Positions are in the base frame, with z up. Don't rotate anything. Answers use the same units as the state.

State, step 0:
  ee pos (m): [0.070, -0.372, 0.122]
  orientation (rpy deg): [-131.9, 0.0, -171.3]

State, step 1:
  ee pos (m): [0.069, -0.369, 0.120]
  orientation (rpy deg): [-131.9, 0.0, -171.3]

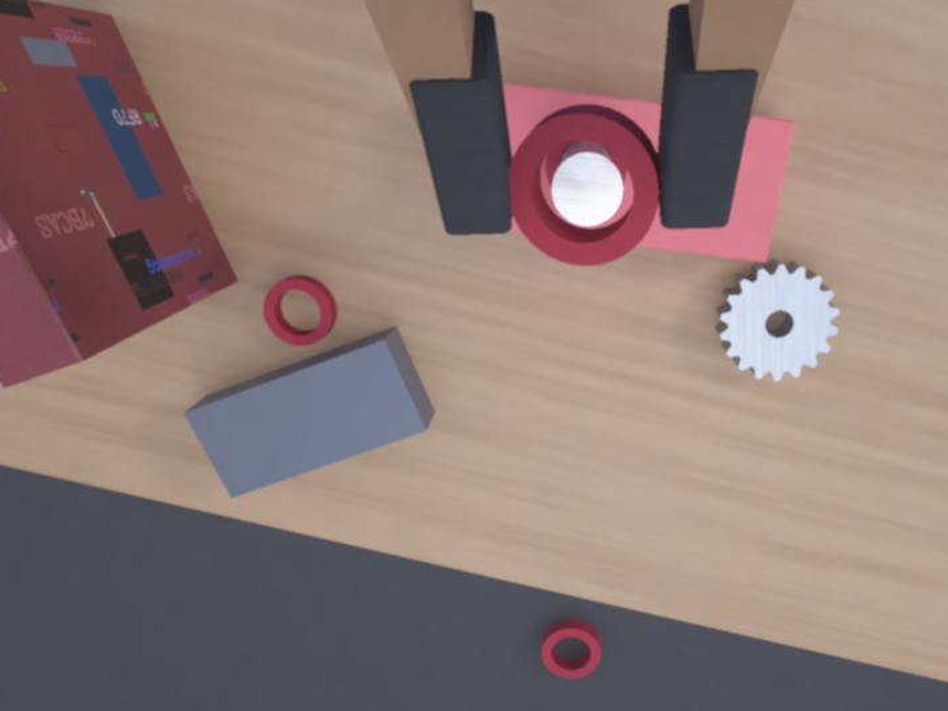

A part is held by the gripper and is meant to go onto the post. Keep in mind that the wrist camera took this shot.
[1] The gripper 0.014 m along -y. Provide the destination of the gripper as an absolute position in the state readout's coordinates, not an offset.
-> [0.069, -0.383, 0.120]
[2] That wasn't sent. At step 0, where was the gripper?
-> [0.070, -0.372, 0.122]
